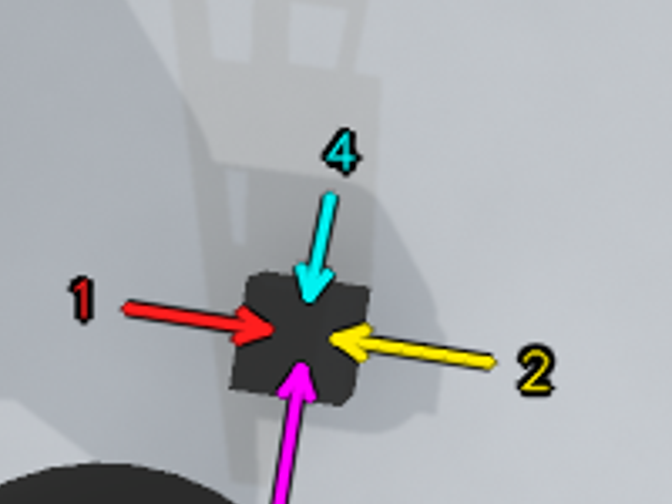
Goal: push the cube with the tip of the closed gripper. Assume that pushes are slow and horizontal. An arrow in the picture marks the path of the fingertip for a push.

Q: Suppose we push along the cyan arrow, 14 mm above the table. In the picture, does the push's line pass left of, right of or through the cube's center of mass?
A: Through it

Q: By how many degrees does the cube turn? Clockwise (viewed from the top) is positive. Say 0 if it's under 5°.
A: 0
